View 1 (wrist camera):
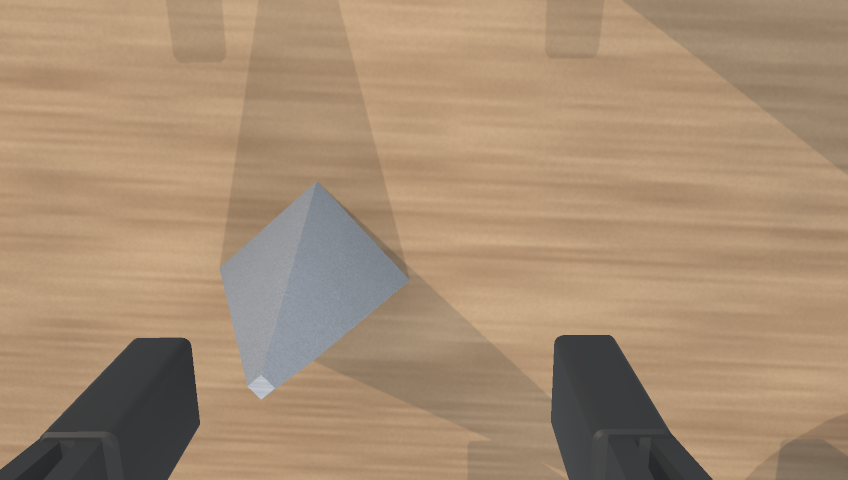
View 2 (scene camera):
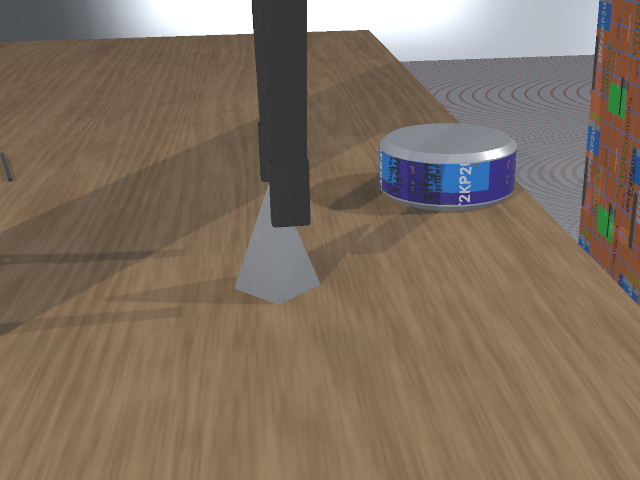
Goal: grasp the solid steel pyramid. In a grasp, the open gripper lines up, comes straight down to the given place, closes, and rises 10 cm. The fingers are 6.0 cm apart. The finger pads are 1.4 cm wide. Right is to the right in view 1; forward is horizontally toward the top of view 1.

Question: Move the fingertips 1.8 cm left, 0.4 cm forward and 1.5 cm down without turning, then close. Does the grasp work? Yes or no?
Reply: Yes
